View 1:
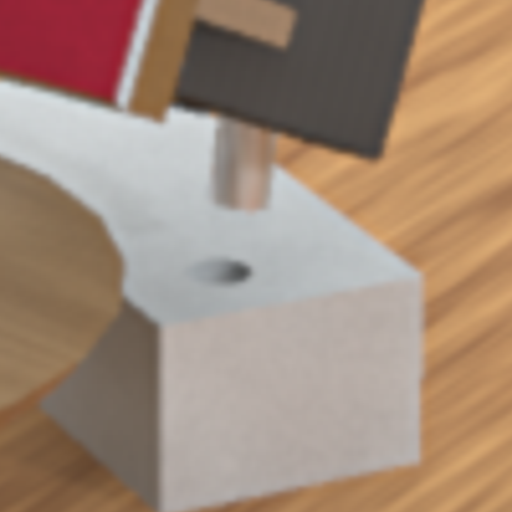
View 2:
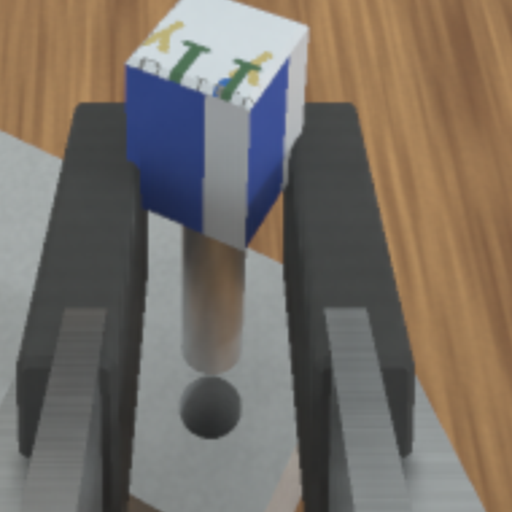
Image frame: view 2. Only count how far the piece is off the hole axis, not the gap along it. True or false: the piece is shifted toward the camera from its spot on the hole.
False

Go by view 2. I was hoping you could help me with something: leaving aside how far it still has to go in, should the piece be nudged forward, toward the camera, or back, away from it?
forward

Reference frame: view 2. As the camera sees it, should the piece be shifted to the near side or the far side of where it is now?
the near side

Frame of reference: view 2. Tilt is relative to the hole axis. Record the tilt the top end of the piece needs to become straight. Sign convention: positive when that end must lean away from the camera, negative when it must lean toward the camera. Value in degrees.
-11°
